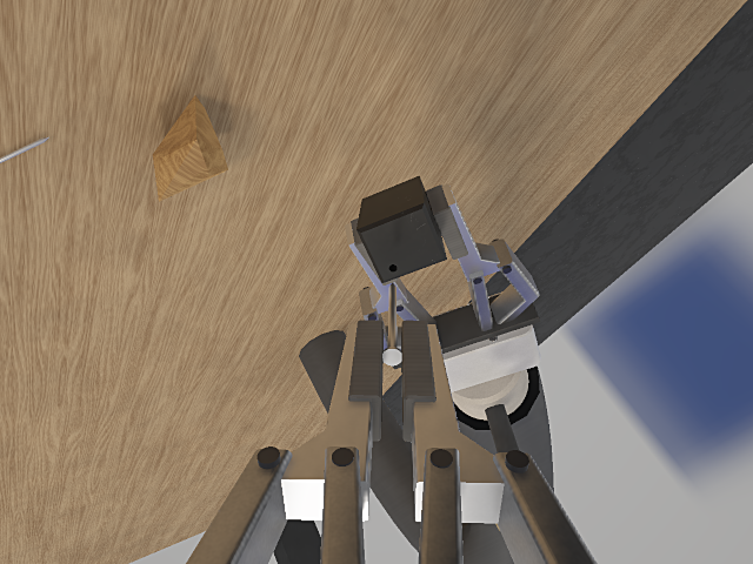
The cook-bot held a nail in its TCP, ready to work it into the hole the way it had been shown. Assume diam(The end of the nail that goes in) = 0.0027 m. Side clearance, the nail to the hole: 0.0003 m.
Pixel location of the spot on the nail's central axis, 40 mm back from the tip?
[392, 344]
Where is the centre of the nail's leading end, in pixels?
[392, 283]
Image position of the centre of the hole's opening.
[393, 268]
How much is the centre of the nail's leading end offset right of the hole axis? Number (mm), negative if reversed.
-0.1
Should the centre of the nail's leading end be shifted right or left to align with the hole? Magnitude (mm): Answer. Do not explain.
right, 0.1 mm
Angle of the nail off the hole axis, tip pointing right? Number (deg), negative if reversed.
0
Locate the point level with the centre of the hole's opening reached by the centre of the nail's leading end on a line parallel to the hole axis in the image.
[392, 271]
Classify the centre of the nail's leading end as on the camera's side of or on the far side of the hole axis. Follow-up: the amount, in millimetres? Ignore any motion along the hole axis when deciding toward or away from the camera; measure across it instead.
far side, 1.4 mm
